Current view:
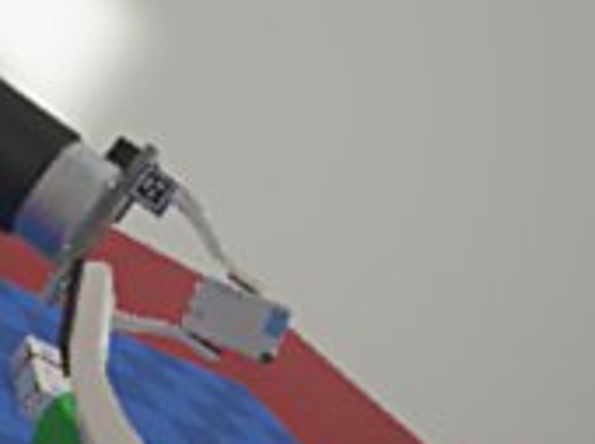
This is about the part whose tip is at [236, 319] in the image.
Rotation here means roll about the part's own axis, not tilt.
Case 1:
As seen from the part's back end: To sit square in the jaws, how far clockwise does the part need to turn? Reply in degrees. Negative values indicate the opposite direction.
-13

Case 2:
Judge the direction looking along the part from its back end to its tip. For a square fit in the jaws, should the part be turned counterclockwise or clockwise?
Counterclockwise

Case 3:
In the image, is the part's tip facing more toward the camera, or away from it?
Toward

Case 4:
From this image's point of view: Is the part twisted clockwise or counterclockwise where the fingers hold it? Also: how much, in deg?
13° counterclockwise

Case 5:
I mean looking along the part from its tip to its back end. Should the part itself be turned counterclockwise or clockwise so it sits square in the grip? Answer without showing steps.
Clockwise
